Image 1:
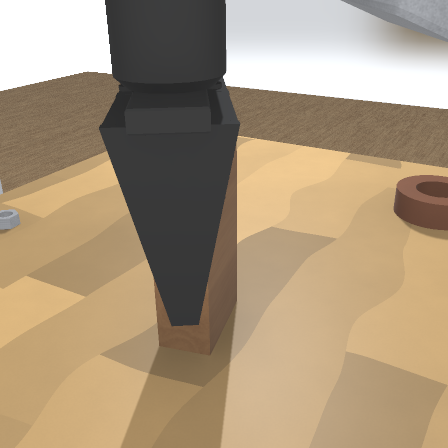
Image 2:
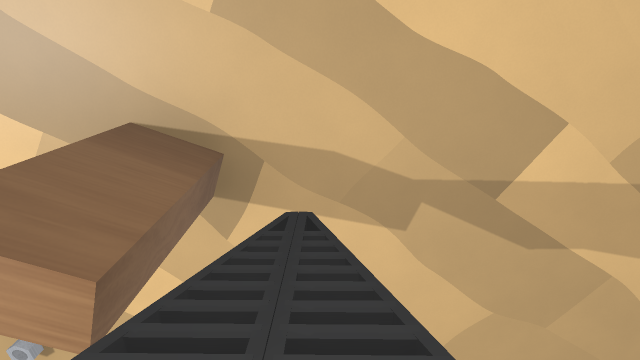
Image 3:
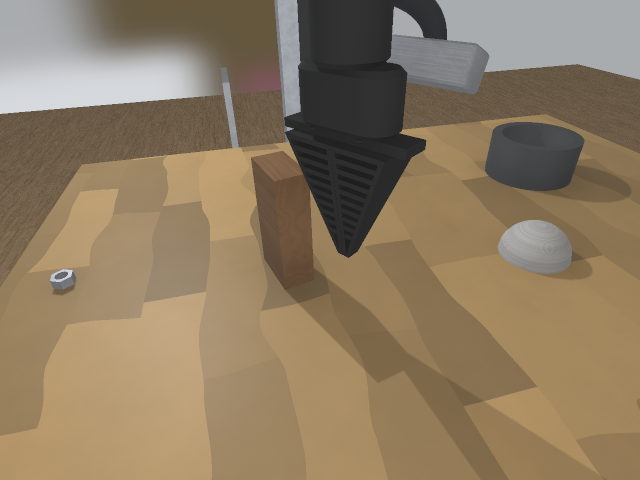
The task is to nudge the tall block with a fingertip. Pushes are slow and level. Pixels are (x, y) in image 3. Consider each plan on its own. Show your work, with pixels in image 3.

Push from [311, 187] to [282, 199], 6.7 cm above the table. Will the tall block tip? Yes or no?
Center of mass: [283, 221]
The push is 6.7 cm up, and the edge of the base is 1.6 cm past the center of mass.
Tipping takes table friction over about 0.2, and most tables have more.
Answer: Yes

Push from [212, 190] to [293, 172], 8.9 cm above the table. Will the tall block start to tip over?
Center of mass: [283, 221]
The push is 8.9 cm up, and the edge of the base is 1.3 cm past the center of mass.
Tipping takes table friction over about 0.1, and most tables have more.
Answer: Yes.
